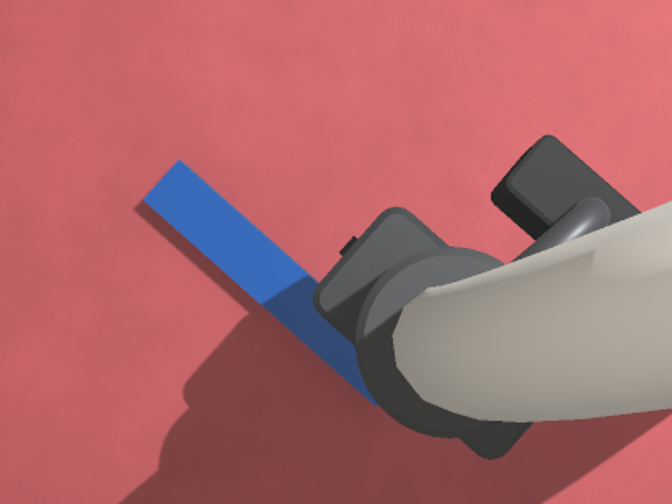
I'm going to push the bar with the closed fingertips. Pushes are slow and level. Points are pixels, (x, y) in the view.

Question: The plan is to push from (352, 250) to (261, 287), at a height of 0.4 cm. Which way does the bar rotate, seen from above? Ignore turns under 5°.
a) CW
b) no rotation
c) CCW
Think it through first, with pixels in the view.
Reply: In the view, it goes mostly left.
The center of mass is at (278, 282).
The push's line passes through the center of mass.
Pushing left, through the center of mass, slides it with almost no turn.
Answer: b
